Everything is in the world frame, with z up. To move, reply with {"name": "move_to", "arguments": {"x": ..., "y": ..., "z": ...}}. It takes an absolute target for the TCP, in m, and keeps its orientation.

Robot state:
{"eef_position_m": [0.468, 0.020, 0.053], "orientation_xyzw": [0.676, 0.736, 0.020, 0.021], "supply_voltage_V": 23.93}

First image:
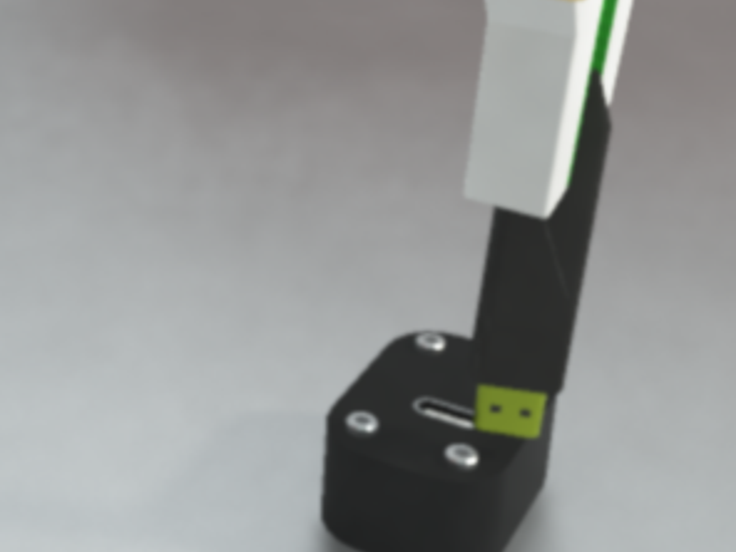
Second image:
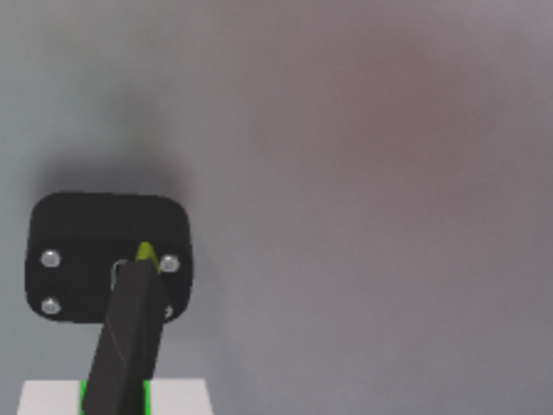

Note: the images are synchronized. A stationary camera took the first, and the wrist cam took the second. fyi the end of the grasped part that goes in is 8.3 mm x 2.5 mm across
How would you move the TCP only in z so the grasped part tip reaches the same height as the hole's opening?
{"name": "move_to", "arguments": {"x": 0.468, "y": 0.020, "z": 0.050}}
